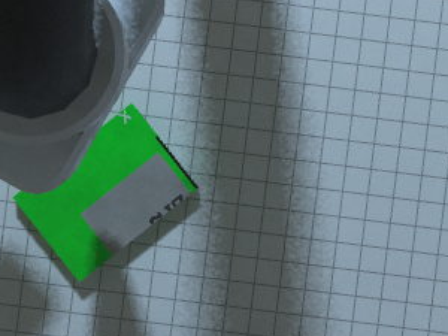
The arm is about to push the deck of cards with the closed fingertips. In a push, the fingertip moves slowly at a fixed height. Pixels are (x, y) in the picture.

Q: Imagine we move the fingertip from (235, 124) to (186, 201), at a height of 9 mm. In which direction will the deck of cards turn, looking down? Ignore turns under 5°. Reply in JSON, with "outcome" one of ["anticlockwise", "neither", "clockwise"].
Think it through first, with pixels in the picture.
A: In the picture, it goes mostly down.
The center of mass is at (106, 191).
The push's line passes right of the center of mass.
Pushing down, right of the center of mass, turns it clockwise.
Answer: {"outcome": "clockwise"}
